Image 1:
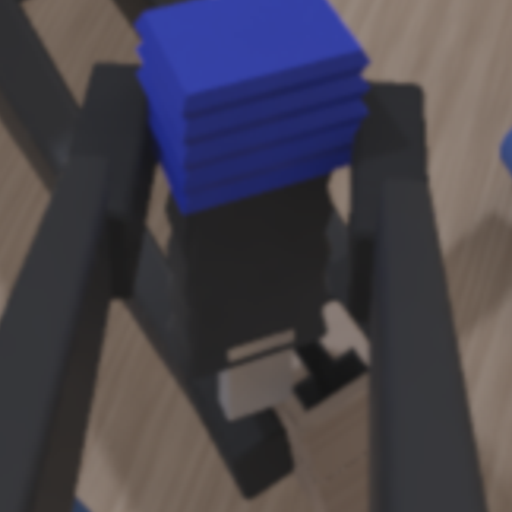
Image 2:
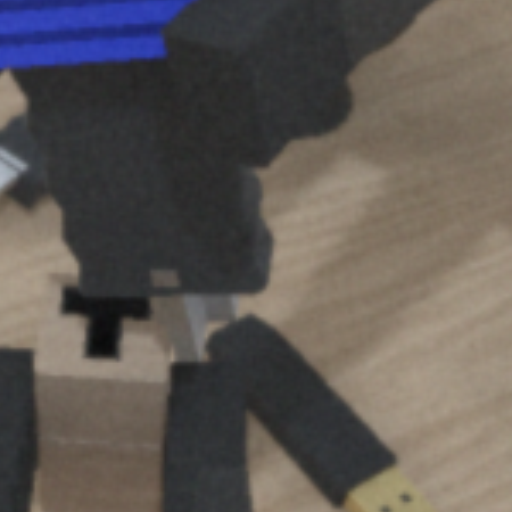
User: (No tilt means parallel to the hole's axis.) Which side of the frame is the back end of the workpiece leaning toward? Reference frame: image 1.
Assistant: Right

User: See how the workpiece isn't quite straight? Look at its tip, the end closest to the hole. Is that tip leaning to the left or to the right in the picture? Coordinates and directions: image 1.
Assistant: Left

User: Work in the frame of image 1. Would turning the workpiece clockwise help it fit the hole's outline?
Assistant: No.

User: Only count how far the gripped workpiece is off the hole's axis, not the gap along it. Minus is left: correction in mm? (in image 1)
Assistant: 9 mm

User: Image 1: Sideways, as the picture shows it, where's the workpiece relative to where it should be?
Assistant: Too far left

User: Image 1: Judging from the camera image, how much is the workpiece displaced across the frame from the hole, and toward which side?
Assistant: 9 mm toward the left
